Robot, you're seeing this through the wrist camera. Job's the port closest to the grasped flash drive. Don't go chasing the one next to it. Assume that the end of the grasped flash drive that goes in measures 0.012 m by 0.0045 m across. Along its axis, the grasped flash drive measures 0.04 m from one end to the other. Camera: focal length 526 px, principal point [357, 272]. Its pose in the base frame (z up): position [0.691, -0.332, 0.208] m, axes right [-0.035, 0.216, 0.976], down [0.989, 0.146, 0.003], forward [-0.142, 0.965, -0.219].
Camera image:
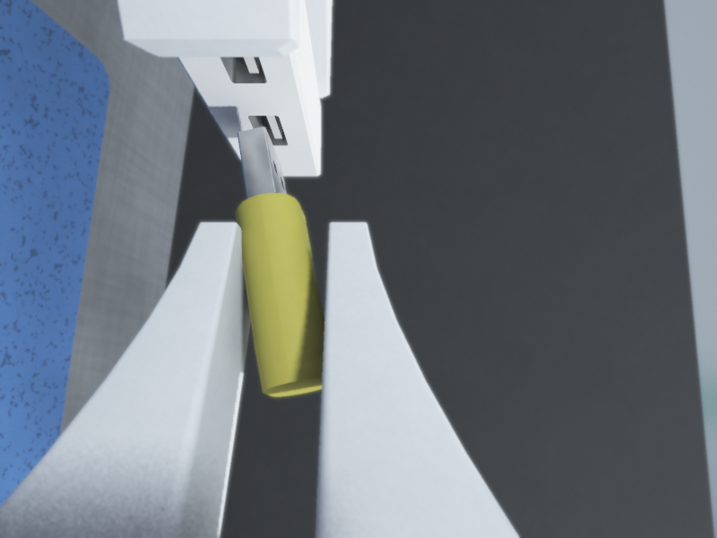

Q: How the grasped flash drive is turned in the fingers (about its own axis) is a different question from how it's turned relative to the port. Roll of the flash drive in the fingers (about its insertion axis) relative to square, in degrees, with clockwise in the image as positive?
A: -4°
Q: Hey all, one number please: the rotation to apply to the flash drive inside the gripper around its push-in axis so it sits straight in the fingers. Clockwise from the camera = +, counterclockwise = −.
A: 4°
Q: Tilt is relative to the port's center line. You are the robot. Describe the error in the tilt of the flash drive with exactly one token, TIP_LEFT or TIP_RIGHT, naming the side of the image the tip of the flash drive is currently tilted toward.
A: TIP_LEFT
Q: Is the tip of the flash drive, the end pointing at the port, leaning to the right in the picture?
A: No
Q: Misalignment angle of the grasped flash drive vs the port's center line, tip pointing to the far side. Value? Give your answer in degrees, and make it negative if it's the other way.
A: +12
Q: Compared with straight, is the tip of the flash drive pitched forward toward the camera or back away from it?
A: The tip is pitched back away from the camera.
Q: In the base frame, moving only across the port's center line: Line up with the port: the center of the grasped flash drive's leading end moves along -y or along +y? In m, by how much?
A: 0.0045 m +y
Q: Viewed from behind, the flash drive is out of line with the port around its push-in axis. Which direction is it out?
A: Counterclockwise
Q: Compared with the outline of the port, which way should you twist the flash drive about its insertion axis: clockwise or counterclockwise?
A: Twist it clockwise.
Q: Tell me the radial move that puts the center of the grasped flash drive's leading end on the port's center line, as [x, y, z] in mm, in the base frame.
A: [0.0, 4.5, -0.4]
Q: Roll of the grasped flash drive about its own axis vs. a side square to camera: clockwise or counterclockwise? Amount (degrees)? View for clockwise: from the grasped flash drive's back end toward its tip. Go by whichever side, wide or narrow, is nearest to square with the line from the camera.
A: 9° counterclockwise
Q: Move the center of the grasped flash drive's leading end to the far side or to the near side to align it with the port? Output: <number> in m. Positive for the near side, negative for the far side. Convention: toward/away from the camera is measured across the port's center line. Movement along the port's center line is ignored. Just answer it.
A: -0.0042
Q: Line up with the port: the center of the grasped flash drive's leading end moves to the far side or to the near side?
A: far side
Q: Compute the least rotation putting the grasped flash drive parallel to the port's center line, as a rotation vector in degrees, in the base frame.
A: [0, 14, 7]
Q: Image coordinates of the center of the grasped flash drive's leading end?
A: [260, 148]
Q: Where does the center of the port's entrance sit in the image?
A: [269, 131]
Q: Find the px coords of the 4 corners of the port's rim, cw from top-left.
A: [247, 115], [278, 115], [288, 145], [261, 145]
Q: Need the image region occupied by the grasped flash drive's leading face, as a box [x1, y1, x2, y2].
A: [236, 125, 281, 169]
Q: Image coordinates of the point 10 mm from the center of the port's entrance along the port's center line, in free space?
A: [267, 186]
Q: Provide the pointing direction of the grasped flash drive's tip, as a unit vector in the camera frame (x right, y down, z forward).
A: [-0.20, -0.93, 0.31]
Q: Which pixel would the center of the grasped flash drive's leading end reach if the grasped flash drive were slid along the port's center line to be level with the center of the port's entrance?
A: [261, 120]
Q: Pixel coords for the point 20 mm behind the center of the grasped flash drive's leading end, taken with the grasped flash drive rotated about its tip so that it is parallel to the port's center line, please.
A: [256, 268]
